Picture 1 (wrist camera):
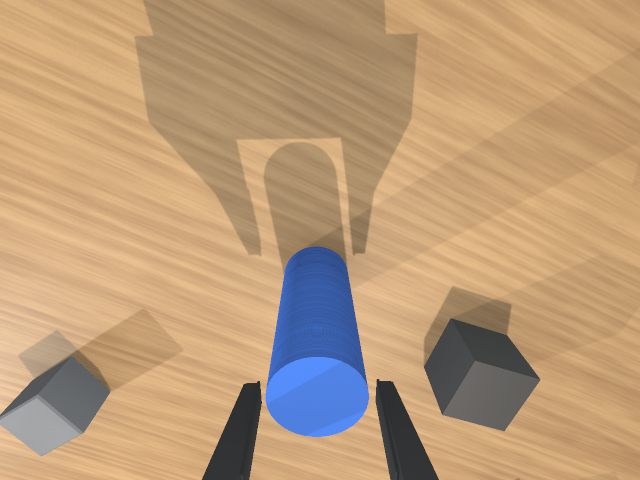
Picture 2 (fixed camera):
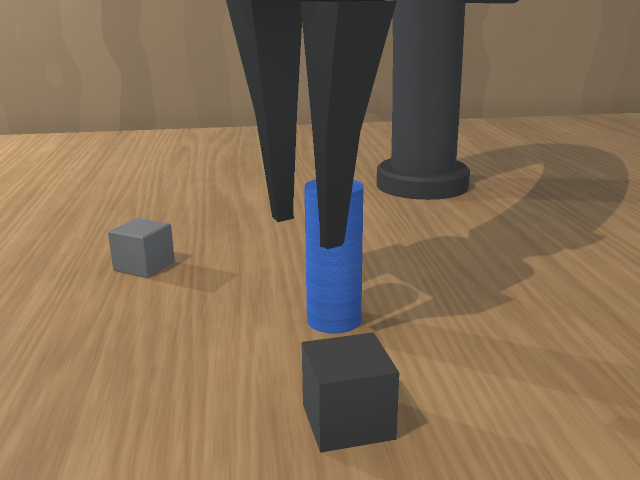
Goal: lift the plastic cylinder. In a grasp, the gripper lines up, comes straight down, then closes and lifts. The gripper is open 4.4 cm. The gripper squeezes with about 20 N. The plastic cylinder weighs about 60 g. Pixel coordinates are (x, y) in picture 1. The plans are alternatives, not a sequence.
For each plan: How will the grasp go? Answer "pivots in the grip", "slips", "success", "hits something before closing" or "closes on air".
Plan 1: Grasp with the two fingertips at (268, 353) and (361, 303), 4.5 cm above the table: success
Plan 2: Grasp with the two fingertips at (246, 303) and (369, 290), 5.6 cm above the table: slips
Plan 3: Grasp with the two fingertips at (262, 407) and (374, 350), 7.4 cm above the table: success
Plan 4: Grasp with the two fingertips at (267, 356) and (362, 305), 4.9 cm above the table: success
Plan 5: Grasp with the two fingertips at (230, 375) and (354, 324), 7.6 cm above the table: slips
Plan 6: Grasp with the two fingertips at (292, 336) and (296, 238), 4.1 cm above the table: hits something before closing
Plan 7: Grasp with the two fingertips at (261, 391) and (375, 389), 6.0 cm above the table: slips
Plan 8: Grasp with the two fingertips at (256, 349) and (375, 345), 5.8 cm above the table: success
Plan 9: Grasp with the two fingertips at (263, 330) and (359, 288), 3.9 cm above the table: success
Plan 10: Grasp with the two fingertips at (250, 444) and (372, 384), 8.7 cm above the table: closes on air
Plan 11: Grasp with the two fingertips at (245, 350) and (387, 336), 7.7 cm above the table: slips
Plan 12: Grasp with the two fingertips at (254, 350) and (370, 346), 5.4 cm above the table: success
